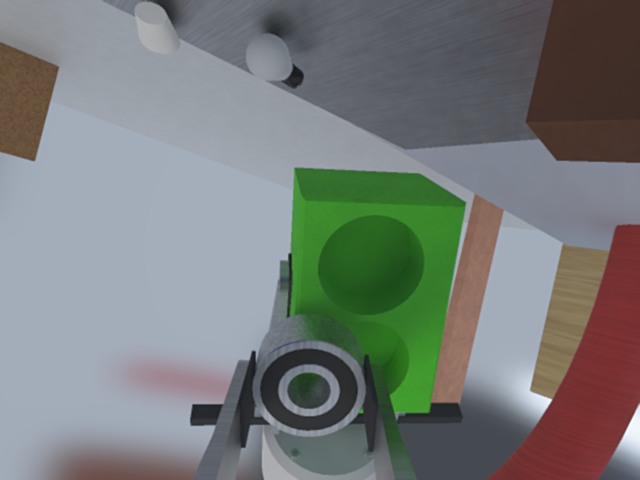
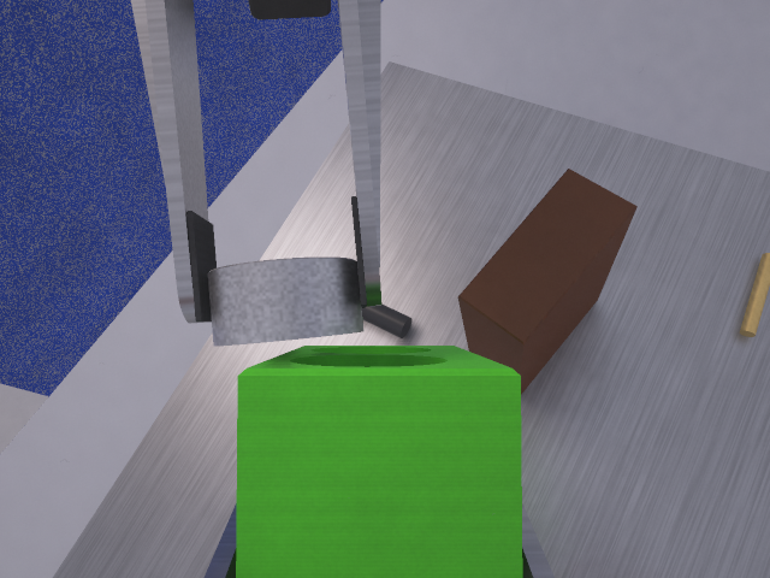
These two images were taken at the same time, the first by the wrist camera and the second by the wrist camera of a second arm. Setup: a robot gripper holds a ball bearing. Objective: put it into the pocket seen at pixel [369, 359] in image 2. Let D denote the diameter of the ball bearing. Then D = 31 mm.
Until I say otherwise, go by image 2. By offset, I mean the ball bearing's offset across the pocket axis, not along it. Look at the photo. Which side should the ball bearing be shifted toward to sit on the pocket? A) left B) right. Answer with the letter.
B
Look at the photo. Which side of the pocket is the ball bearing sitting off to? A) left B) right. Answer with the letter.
A
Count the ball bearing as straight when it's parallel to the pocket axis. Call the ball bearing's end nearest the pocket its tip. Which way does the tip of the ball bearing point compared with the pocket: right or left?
Right
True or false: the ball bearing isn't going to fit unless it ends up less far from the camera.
True
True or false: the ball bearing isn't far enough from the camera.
False
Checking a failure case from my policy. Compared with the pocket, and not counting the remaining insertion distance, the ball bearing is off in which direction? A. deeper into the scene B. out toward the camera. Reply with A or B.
A
